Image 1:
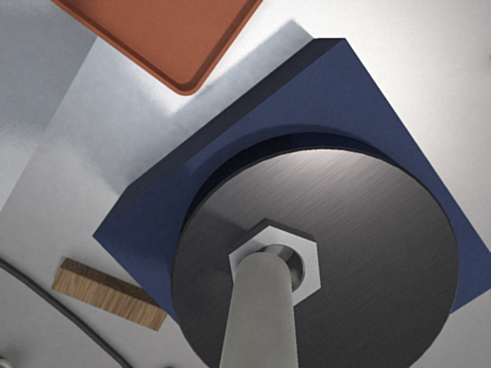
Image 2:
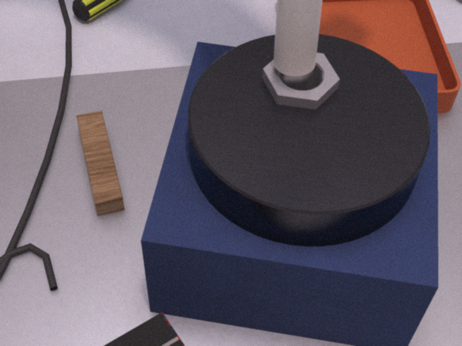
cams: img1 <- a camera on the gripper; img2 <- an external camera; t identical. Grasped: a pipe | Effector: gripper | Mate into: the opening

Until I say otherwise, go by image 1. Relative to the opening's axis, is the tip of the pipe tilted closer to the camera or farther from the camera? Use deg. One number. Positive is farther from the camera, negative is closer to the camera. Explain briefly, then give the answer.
If it were straight, the pipe would be seen about 29° from end-on
It's seen about 26° from end-on
Its tail end leans 29 - 26 = 3° closer to the camera, so its tip points farther from the camera
Answer: 3

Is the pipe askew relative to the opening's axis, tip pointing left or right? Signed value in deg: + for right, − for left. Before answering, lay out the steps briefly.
Tip at [263, 277]
50 mm back along its center line: [259, 352]
If it were straight, that would be at [273, 358]
The difference has a component of 12.5 px left
At about 3.32 px/mm, that's 12.5 / 3.32 = 3.8 mm
Its tail end leans asin(3.8 / 50) = 4° that way, so its tip points right
Answer: 4

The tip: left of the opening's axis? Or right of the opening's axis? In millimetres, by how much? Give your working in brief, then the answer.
Tip at [263, 277], opening at [275, 271]
Gap along the axis ≈ 4.3 mm
Pushed straight in, it lands at [262, 272]
Its miss has a component of 13.1 px left
Scale that way ≈ 2.42 px/mm
Offset = 13.1 / 2.42 = 5.4 mm
Answer: left, 5.4 mm
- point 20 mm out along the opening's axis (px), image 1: [280, 297]
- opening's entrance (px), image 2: [301, 73]
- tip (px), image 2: [294, 62]
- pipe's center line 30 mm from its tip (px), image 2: [298, 16]
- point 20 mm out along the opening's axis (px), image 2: [305, 46]
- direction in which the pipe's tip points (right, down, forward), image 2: [0.00, 0.67, 0.74]
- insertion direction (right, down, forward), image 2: [-0.03, 0.60, 0.80]
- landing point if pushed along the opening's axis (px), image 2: [293, 68]
